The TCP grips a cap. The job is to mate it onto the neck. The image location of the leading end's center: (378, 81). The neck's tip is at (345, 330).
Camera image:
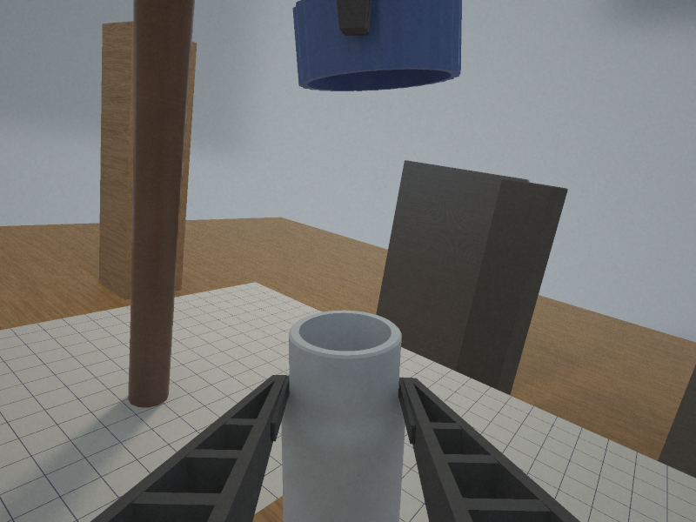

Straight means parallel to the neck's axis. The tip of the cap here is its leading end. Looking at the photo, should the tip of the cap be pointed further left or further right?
It should be pointed further left.

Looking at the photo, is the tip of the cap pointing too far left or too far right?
It's pointing too far right.

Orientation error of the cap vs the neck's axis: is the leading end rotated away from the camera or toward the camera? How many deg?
Away, 1°

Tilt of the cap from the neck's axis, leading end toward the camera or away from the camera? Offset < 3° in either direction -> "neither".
neither

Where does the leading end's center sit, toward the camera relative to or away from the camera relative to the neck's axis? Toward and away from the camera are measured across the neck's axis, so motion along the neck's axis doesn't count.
Toward

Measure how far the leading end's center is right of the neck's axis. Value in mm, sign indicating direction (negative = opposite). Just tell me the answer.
6

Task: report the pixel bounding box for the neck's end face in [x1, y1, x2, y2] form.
[291, 310, 399, 355]

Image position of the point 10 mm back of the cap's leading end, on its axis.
(376, 26)

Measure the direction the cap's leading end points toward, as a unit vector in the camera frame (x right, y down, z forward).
[0.05, 0.96, 0.27]

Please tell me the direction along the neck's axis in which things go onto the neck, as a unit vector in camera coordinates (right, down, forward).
[-0.02, 0.97, 0.25]

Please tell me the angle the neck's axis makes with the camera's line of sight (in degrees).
66°

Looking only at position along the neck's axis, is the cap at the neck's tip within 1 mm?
No

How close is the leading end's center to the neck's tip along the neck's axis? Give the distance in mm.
56 mm

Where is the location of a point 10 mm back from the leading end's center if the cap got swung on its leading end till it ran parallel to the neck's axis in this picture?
(380, 27)

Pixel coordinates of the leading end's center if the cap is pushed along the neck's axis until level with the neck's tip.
(369, 335)
